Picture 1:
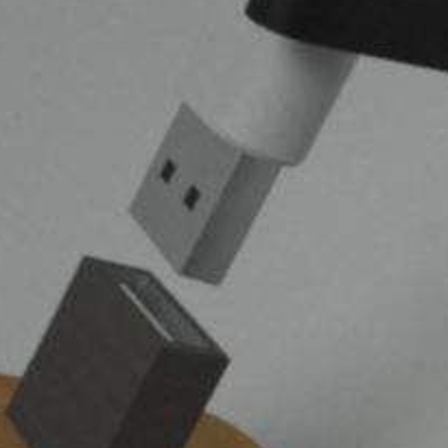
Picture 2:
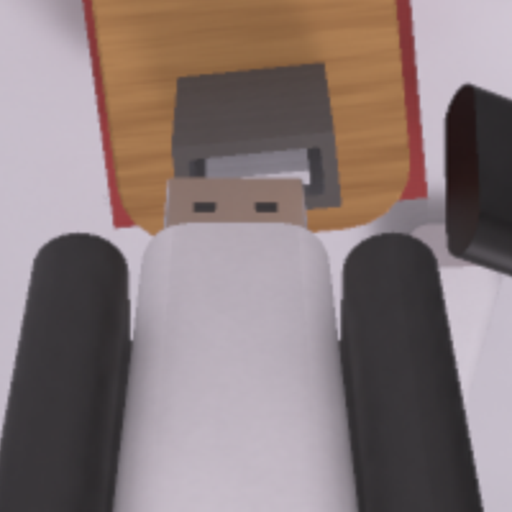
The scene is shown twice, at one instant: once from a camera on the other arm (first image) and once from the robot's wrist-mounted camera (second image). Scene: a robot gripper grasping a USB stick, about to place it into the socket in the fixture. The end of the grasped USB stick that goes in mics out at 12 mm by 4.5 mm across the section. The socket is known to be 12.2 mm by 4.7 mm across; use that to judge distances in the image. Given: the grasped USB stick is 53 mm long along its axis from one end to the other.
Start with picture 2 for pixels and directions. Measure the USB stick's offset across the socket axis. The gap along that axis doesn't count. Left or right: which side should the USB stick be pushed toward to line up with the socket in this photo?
right
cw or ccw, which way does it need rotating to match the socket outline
ccw
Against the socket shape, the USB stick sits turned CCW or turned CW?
CW
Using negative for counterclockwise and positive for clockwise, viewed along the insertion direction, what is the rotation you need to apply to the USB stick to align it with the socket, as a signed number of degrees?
-6°
